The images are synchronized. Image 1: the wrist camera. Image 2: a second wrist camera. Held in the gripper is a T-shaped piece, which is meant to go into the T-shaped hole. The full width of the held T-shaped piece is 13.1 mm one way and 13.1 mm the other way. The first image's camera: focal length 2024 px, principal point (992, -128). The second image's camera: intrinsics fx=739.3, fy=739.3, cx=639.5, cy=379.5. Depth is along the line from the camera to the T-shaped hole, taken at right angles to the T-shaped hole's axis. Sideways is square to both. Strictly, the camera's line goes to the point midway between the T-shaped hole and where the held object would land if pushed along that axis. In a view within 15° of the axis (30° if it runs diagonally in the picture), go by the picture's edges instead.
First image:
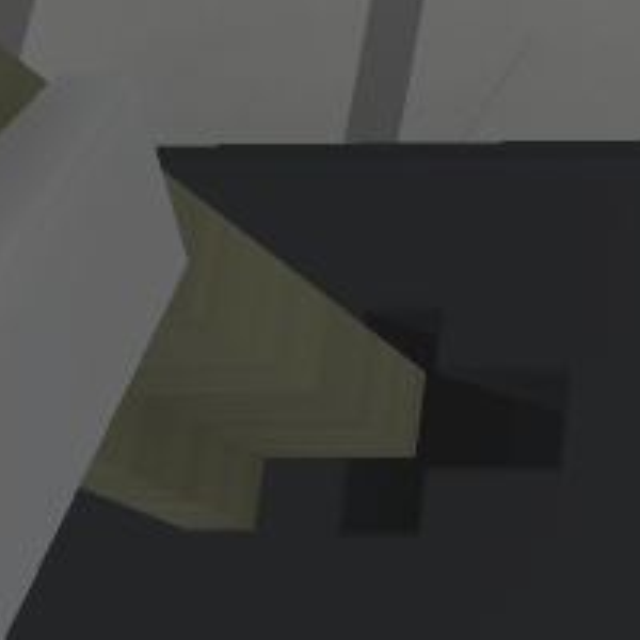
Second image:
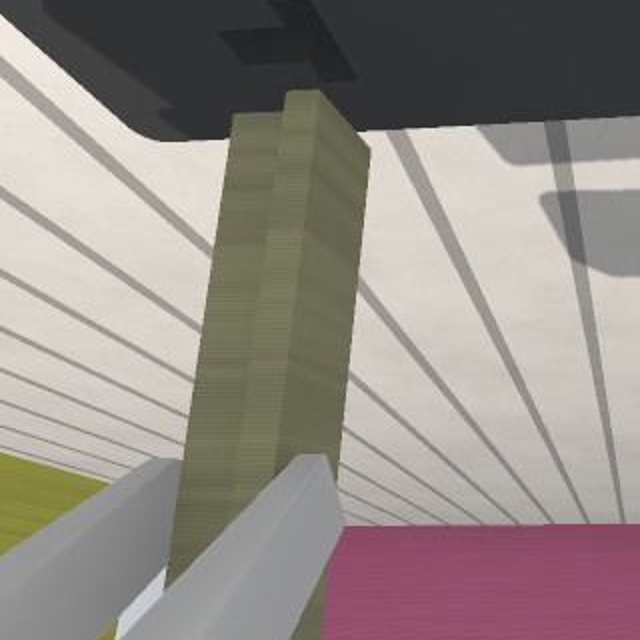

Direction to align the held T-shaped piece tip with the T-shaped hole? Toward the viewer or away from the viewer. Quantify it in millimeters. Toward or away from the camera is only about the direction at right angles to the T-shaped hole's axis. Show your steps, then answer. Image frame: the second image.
The second image: tip at (296, 120), T-shaped hole at (282, 47)
The first image: tip at (315, 416), T-shaped hole at (456, 419)
Let g be the gap along the axis, d the offset away from the second image's camera, and s the offset to the right in the second image
s ≈ 3.0 mm
In the second image it looks 7.6 mm out along the axis: 0.78 g + 0.63 d - 0.01 s = 7.6
In the first image it looks 2.0 mm across the axis (down is positive): -0.94 d - 0.35 s = 2.0
Solving: g = 12.4 mm, d = -3.2 mm
=> 3.2 mm away
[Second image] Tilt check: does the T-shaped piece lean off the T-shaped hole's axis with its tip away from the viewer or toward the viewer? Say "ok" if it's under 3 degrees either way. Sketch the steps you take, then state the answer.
If it were straight, the T-shaped piece would be seen about 55° from end-on
It's seen about 62° from end-on
Its back end leans 62 - 55 = 7° away from the viewer, so its tip points toward the viewer
=> Toward
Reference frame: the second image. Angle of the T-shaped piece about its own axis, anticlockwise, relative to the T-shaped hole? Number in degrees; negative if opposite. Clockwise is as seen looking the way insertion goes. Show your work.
Across its tip, its midline runs from (250, 121) to (344, 118)
Matched to the T-shaped hole, that would run from (249, 121) to (344, 119)
So it's rolled about 1° anticlockwise
=> 1
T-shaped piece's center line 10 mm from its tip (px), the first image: (252, 378)
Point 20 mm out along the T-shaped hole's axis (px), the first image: (336, 386)
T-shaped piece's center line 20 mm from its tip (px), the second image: (277, 275)
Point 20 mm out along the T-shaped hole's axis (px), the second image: (258, 179)
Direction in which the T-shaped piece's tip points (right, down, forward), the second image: [0.02, -0.98, 0.21]
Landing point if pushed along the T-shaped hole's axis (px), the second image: (310, 39)
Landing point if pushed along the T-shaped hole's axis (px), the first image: (391, 434)
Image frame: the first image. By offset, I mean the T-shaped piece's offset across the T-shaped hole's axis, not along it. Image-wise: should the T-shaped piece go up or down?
Up
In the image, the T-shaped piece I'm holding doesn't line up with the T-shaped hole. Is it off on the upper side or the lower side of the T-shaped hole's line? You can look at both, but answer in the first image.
lower
